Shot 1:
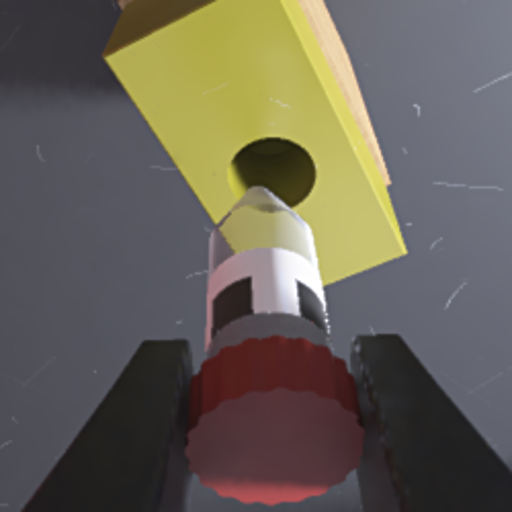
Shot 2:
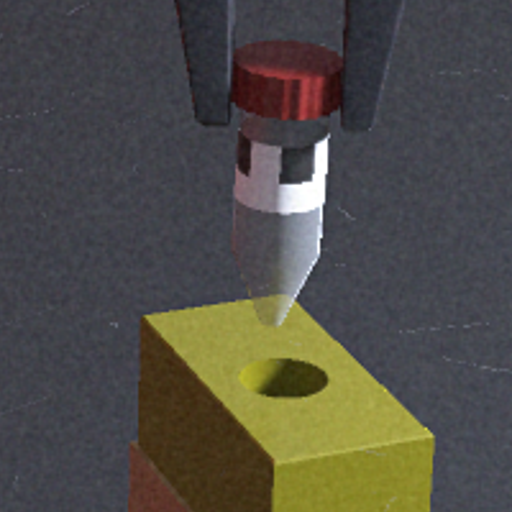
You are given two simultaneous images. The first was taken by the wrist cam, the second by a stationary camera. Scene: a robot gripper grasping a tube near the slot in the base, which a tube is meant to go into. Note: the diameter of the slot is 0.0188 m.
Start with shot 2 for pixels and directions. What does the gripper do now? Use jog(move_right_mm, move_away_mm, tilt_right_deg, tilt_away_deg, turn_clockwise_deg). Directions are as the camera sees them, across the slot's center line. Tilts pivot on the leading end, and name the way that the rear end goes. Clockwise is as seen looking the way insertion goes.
jog(3.3, -2.7, -1, 0, 0)
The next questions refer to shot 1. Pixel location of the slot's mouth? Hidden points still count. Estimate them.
(272, 176)
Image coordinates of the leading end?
(257, 195)
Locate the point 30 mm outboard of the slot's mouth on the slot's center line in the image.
(277, 264)
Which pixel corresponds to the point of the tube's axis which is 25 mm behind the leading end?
(263, 278)
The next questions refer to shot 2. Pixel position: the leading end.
(270, 321)
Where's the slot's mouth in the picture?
(283, 378)
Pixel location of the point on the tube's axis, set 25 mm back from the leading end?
(278, 212)
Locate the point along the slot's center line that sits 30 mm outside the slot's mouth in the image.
(289, 247)
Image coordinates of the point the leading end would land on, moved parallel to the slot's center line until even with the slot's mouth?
(268, 371)
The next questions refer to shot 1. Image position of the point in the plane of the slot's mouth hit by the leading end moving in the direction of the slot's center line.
(256, 165)
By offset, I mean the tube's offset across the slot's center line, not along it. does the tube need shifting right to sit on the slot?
yes
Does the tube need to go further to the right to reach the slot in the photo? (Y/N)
Y
